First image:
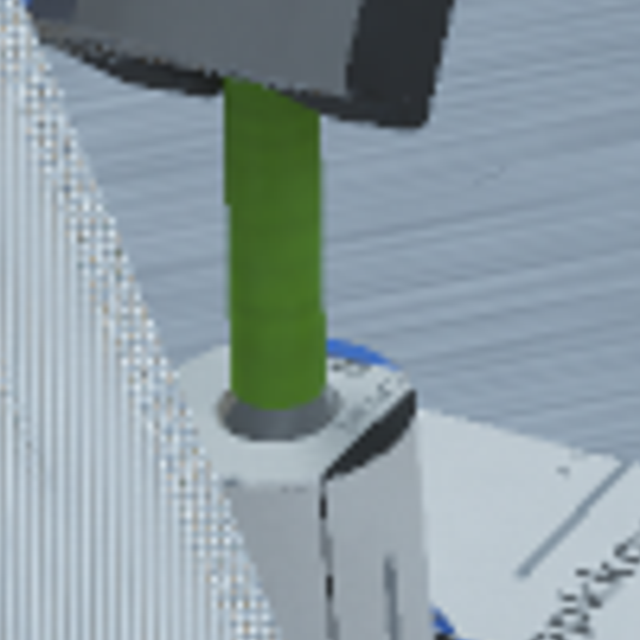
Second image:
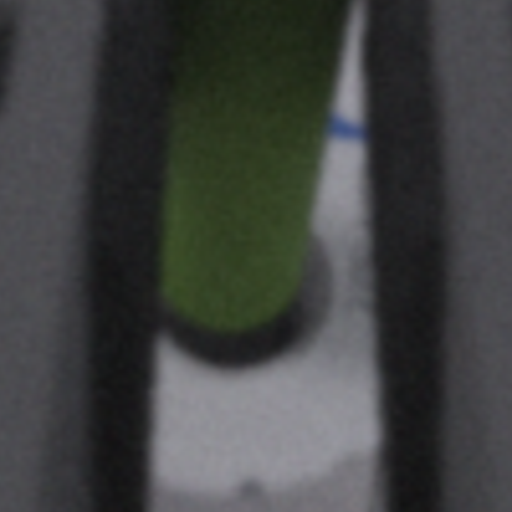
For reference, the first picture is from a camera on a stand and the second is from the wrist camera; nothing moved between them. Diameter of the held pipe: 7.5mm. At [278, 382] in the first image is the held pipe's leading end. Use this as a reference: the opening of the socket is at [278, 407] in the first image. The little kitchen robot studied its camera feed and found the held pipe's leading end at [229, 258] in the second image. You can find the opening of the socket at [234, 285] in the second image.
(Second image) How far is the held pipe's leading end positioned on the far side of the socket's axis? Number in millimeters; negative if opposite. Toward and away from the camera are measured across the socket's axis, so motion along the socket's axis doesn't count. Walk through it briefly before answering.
The second image: tip at [229, 258], socket at [234, 285]
The first image: tip at [278, 382], socket at [278, 407]
Let g be the gap along the axis, d the offset away from the second image's camera, and s the offset to the right in the second image
s ≈ -0.2 mm
In the second image it looks 1.4 mm out along the axis: 0.31 g + 0.95 d = 1.4
In the first image it looks 1.9 mm out along the axis: 0.84 g + 0.49 d - 0.23 s = 1.9
Solving: g = 1.7 mm, d = 0.9 mm
Answer: 0.9
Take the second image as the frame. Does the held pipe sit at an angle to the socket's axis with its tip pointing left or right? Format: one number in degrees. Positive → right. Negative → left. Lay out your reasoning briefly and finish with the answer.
Tip at [229, 258]
30 mm back along its center line: [259, 32]
If it were straight, that would be at [221, 32]
The difference has a component of 37.6 px right
At about 23.93 px/mm, that's 37.6 / 23.93 = 1.6 mm
Its back end leans asin(1.6 / 30) = 3° that way, so its tip points left
Answer: -3
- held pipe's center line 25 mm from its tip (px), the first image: [271, 113]
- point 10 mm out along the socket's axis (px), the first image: [269, 300]
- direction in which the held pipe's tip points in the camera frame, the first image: [-0.04, 0.88, 0.48]
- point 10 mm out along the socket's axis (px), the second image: [232, 221]
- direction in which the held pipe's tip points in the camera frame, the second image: [-0.05, 0.39, 0.92]
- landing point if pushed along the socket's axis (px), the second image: [229, 269]
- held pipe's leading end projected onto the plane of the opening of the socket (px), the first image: [279, 401]
